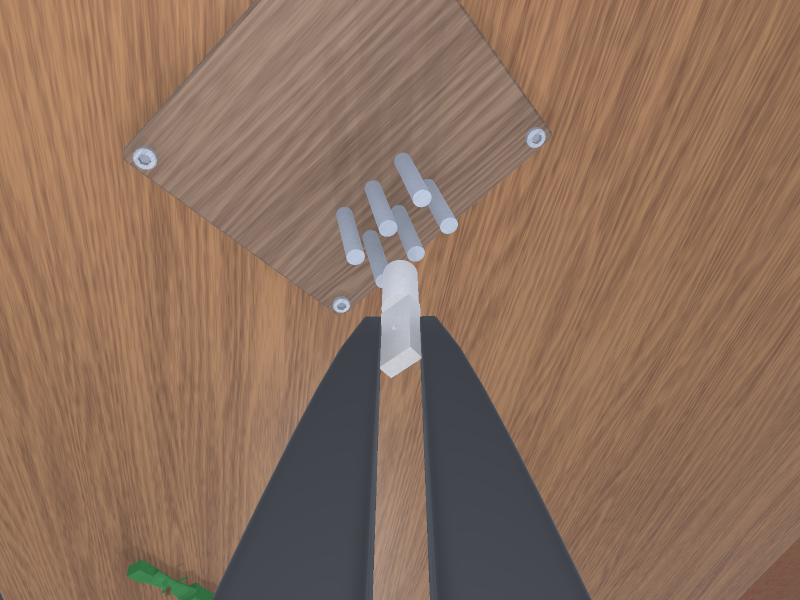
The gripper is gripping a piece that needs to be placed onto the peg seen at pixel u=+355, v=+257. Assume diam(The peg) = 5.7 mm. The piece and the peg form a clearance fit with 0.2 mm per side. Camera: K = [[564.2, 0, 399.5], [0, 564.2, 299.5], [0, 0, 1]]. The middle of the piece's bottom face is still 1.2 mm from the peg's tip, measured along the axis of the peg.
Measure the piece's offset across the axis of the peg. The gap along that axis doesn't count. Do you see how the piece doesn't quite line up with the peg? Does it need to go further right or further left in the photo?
It needs to go further left.
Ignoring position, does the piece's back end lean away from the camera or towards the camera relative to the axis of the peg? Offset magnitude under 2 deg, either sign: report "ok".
towards
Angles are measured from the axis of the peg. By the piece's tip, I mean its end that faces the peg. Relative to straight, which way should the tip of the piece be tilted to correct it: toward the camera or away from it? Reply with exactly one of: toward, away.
toward
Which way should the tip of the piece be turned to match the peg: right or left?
Left
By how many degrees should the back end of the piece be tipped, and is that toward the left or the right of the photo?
11.0°, toward the right.
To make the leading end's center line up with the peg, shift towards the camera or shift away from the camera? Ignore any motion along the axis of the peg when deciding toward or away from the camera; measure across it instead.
towards
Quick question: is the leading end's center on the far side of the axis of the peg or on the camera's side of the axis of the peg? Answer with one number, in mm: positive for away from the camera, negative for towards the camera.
10
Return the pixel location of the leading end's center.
(400,274)
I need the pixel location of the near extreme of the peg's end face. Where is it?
(353,249)
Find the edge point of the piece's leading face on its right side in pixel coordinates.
(416,270)
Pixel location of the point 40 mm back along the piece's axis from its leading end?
(400,359)
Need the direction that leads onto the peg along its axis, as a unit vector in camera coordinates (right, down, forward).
[-0.20, -0.59, 0.78]
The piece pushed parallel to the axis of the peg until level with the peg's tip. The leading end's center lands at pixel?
(399,271)
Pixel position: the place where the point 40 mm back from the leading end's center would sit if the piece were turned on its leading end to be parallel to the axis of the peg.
(431,358)
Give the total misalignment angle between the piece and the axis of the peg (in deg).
11.6 deg
